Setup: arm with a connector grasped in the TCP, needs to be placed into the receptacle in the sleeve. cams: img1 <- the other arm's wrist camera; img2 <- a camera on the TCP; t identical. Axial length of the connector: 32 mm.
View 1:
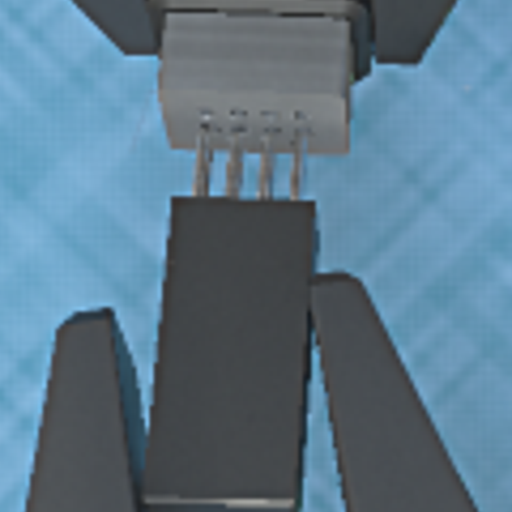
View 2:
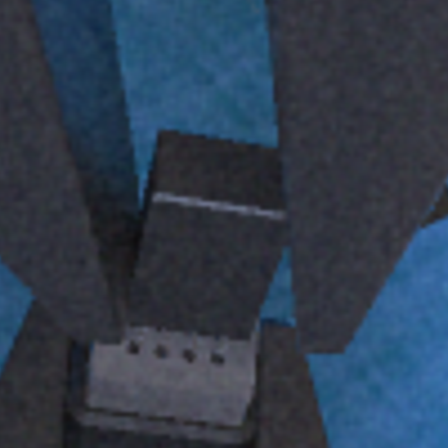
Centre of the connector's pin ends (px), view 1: [252, 146]
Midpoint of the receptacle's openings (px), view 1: [255, 123]
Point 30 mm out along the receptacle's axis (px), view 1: [227, 467]
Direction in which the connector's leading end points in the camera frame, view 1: [-0.01, -0.91, 0.42]
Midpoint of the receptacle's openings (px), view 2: [176, 339]
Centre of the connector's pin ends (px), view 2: [179, 330]
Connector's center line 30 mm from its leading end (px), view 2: [224, 183]
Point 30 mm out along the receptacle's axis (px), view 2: [219, 194]
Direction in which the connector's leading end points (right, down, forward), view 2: [-0.29, 0.27, 0.92]
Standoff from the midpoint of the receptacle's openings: 2.2 mm
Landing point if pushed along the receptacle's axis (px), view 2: [177, 339]
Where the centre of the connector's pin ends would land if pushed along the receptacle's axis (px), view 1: [254, 123]
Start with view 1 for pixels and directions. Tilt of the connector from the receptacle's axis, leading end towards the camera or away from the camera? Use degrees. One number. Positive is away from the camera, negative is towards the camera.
0
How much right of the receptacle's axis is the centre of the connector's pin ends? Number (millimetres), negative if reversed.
0.0
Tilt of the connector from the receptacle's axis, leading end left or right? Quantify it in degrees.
0°
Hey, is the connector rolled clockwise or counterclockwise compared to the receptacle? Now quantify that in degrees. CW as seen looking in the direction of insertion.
0°
